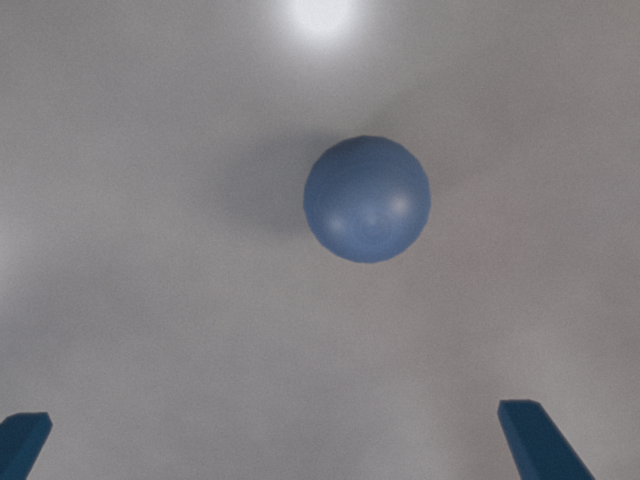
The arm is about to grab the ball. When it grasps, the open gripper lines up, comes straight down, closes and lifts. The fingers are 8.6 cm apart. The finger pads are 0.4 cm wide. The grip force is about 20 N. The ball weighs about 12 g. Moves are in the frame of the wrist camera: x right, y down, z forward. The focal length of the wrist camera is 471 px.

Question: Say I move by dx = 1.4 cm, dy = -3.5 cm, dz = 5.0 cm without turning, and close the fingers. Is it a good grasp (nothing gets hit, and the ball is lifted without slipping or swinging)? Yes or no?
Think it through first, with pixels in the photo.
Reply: Open fingertips: (192, 238) and (481, 230)
Their height above the table: 0.8 cm
Way in: clear.
The fingers overlap it by 1.9 cm from their tips.
They only catch its edge, so the first finger pushes it aside.
Answer: No

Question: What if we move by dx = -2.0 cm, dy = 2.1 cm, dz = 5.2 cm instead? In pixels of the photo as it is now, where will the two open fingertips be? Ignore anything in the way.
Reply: (80, 424) and (365, 416)

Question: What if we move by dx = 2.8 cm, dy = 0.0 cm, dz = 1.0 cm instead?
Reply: (209, 400) and (612, 389)

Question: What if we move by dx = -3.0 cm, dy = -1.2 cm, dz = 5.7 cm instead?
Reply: (60, 310) and (334, 302)
